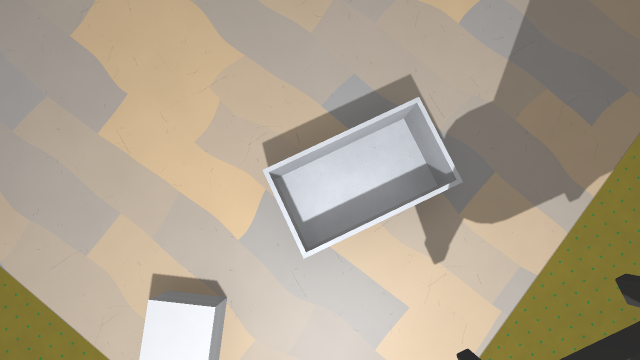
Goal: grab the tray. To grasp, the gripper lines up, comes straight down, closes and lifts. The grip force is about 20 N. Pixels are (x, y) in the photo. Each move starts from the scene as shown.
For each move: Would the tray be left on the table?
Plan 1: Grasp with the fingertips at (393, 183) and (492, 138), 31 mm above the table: No.
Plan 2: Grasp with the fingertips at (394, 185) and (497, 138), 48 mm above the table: No.
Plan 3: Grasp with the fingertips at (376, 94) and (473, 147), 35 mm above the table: Yes.
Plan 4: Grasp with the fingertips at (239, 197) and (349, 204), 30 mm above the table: No.
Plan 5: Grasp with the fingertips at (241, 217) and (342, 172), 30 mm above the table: No.
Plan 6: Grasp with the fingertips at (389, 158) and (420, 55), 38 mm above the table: No.
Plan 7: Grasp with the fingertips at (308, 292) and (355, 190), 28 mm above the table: No.
